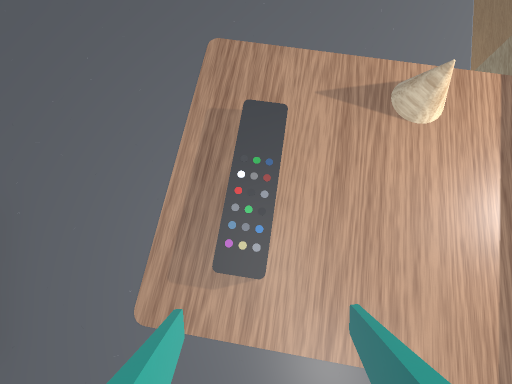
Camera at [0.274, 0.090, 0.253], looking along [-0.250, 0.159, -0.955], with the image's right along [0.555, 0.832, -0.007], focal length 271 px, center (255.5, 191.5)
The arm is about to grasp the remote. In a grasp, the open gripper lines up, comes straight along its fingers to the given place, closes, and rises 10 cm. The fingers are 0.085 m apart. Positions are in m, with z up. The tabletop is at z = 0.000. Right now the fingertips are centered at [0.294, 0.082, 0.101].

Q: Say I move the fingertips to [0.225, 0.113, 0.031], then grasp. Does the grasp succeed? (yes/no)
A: no

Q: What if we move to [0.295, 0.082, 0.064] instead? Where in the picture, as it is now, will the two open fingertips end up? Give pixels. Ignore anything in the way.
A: [199, 314] and [331, 310]

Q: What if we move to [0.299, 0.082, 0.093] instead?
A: [191, 328] and [350, 324]

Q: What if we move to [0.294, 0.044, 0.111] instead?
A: [105, 376] and [292, 371]

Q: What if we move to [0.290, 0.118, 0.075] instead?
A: [241, 274] and [376, 271]
